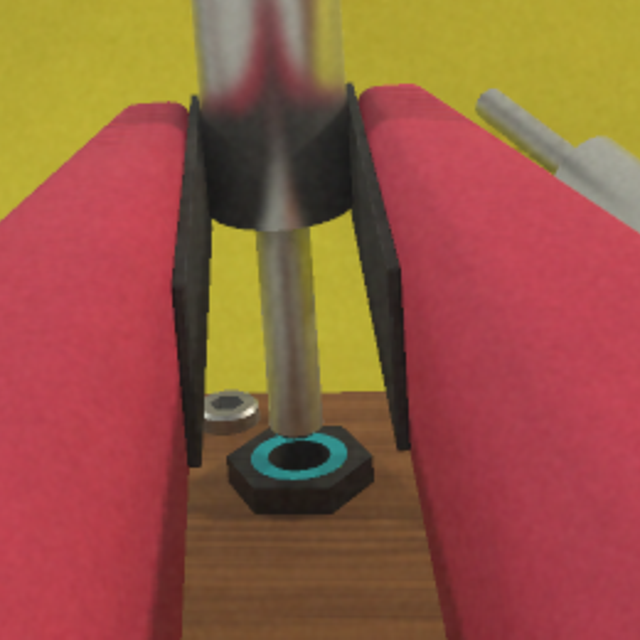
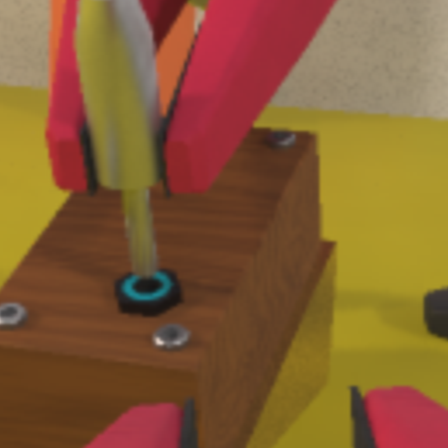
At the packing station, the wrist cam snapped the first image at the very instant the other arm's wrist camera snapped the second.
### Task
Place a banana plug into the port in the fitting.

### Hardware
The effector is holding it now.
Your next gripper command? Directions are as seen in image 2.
It's lined up and straight, so guide it straight in.
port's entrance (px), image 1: x=299, y=455
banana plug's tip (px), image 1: x=297, y=431
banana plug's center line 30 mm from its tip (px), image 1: x=269, y=44
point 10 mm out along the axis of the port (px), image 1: x=290, y=334
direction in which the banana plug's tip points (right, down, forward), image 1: [0.06, 0.96, 0.26]
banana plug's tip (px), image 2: x=146, y=273
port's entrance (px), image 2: x=147, y=285
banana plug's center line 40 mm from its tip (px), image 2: x=112, y=29
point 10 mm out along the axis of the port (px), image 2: x=139, y=231
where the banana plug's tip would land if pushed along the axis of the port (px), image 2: x=147, y=285
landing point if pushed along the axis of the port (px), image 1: x=299, y=457
